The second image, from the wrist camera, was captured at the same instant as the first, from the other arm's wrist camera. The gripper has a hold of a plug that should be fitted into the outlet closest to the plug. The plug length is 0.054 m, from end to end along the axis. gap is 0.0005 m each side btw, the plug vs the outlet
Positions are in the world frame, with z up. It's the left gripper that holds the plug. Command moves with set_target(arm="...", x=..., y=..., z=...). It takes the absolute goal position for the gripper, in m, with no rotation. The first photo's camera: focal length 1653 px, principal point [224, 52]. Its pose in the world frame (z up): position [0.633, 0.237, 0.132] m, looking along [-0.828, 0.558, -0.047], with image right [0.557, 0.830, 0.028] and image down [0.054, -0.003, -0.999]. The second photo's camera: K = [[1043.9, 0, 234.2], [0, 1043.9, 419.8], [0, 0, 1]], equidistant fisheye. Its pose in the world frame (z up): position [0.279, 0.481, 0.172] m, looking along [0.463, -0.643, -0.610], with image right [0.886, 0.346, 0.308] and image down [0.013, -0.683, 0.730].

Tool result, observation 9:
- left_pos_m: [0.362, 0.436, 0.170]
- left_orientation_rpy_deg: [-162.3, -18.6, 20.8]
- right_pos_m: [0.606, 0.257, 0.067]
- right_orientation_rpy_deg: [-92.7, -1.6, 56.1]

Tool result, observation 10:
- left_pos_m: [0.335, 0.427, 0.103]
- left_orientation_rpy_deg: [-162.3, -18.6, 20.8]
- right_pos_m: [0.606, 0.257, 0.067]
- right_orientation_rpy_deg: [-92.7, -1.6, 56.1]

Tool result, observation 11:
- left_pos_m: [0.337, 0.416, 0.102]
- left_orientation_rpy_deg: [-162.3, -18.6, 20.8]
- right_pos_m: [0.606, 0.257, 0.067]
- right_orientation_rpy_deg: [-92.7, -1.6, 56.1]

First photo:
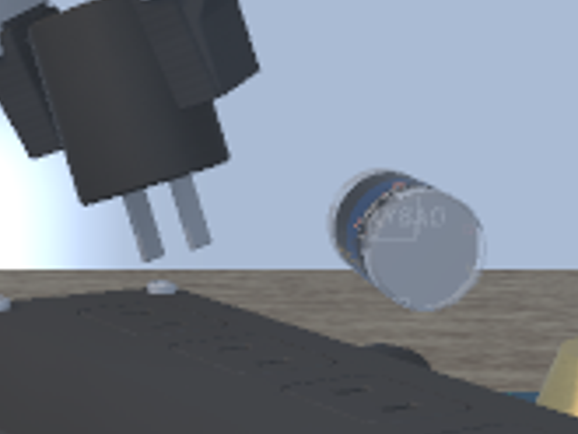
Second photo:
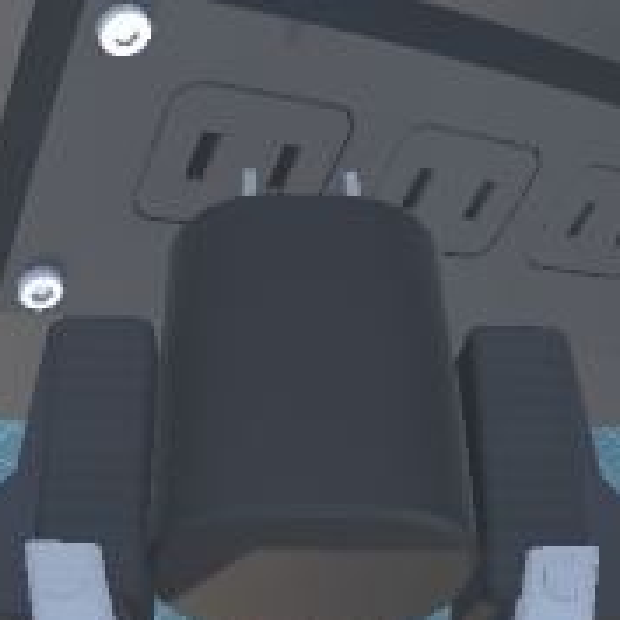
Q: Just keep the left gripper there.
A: set_target(arm="left", x=0.337, y=0.416, z=0.102)
